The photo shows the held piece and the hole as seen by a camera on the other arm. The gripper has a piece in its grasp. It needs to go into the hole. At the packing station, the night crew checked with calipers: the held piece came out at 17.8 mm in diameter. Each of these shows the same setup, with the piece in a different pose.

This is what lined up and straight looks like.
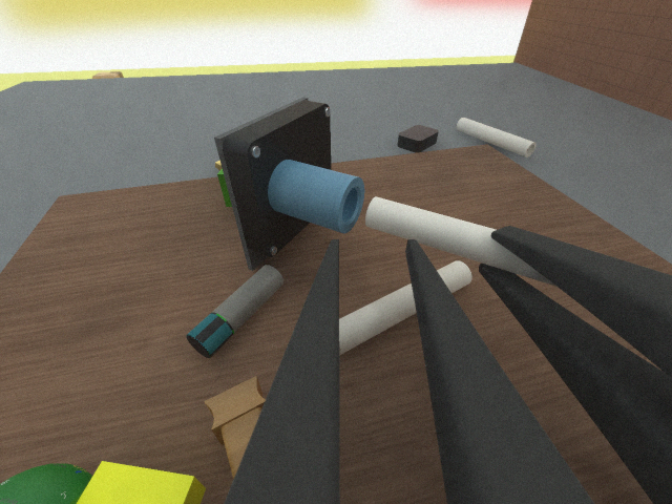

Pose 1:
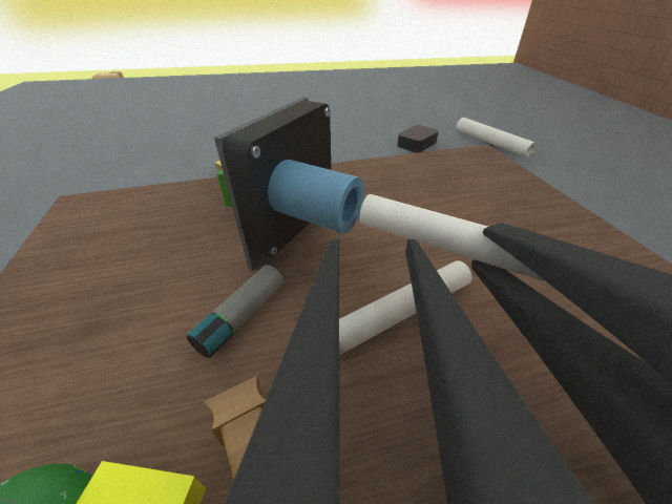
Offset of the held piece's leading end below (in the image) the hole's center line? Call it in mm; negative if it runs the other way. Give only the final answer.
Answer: -0.6
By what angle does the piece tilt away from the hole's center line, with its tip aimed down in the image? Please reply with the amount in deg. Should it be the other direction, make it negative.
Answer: -0.1
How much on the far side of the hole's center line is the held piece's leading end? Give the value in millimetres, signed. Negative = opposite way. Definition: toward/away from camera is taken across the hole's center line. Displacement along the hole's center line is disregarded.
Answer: +0.4
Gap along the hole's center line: 9.0 mm

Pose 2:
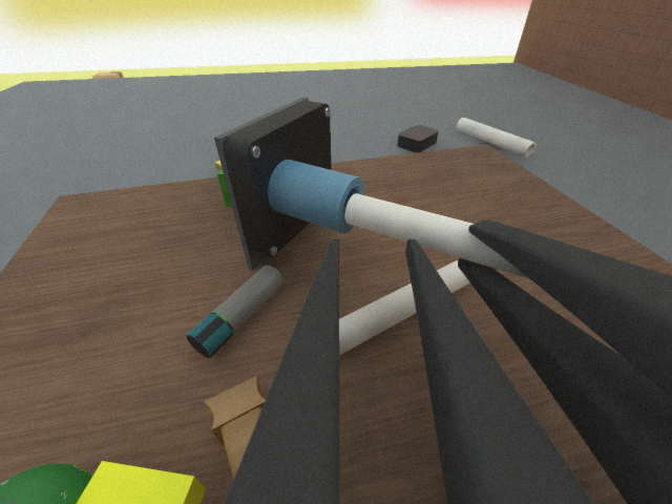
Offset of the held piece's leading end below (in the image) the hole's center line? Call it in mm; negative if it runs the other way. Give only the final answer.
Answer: +1.4
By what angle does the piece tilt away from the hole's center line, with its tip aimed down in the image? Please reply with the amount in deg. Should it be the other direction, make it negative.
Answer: +0.8
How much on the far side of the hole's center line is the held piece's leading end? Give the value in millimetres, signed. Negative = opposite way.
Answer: -5.1
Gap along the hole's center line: 3.0 mm

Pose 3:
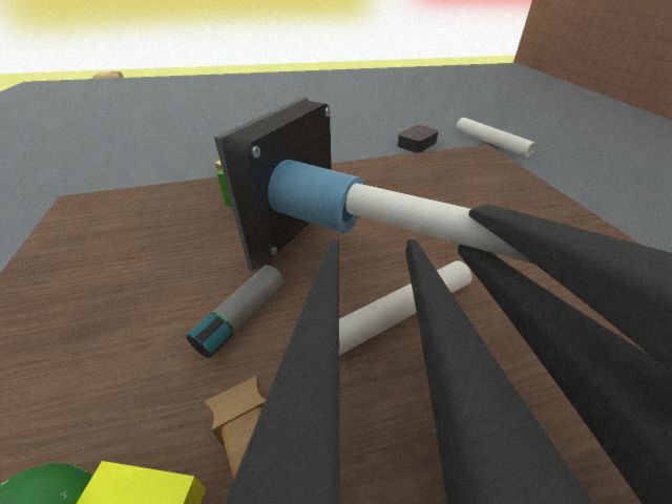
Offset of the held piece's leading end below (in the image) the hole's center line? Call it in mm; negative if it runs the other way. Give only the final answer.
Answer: -4.3
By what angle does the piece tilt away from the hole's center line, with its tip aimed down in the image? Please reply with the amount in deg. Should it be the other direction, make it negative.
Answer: +1.6
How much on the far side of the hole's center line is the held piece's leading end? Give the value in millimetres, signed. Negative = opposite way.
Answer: -2.5
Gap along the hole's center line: 0.8 mm

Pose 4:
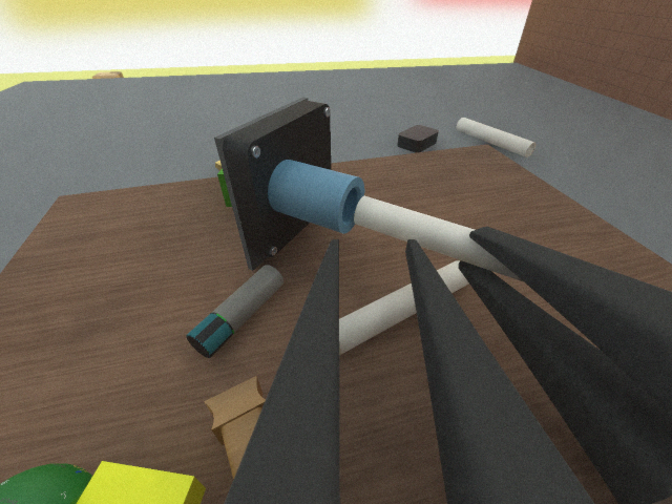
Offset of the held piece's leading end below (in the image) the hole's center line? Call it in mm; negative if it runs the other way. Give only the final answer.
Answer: +0.9
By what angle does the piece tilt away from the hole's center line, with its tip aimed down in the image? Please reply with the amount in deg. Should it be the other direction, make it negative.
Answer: -1.4
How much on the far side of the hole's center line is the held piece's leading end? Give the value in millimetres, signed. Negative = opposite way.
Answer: +7.2
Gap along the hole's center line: 3.3 mm

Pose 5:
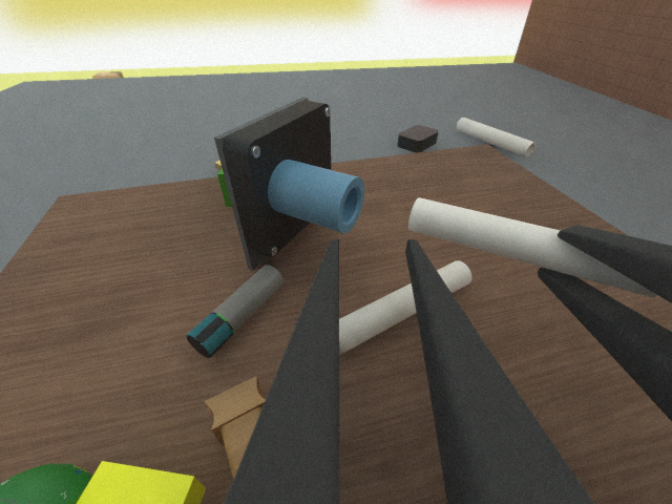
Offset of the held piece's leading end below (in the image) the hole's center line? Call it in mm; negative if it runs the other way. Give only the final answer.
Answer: -5.3
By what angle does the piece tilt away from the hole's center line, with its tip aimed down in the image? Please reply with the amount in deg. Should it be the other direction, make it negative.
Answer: +1.3
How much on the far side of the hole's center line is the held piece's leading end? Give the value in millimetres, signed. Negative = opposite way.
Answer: -3.1
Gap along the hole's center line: 37.2 mm
